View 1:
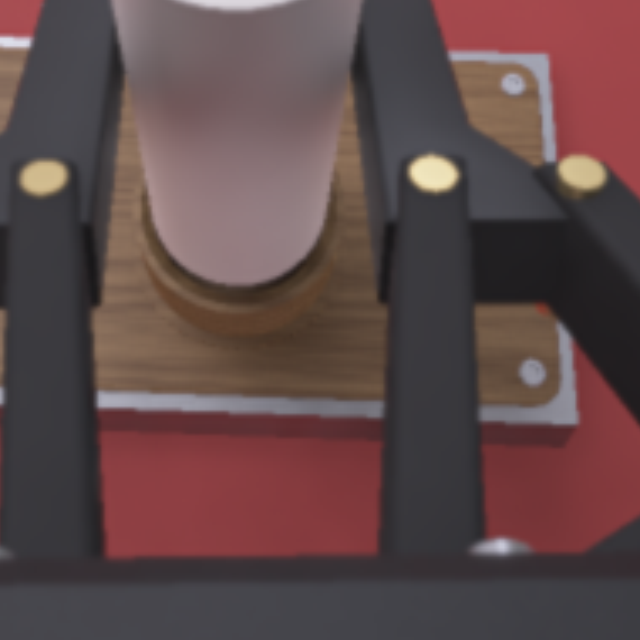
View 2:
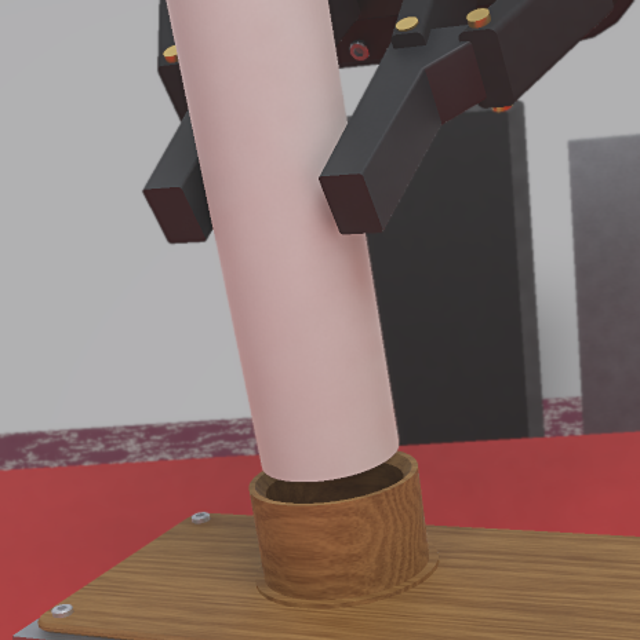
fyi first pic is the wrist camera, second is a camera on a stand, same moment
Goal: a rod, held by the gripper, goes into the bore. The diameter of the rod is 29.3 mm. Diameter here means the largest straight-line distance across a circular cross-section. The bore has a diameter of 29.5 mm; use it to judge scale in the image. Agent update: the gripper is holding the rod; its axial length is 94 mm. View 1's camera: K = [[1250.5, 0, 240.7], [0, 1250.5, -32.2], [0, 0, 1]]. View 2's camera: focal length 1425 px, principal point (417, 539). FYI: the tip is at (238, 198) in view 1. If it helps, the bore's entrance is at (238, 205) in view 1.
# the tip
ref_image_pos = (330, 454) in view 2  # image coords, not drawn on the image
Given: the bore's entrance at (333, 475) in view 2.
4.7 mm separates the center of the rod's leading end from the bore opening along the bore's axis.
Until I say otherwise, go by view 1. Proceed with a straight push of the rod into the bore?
Not yet. Tilt the rod's tail end 3° towards the camera, pivoting on its tip. Then push it straight in.

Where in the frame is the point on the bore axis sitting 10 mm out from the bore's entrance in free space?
(238, 188)

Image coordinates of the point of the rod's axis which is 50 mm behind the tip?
(237, 68)

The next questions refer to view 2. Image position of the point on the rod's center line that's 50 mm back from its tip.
(287, 219)

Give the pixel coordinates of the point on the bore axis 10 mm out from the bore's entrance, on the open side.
(326, 430)

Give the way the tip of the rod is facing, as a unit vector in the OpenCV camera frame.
[0.14, 0.90, 0.41]

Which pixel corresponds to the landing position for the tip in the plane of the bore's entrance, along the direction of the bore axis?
(333, 475)

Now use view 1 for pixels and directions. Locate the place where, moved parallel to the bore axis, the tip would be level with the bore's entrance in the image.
(238, 206)
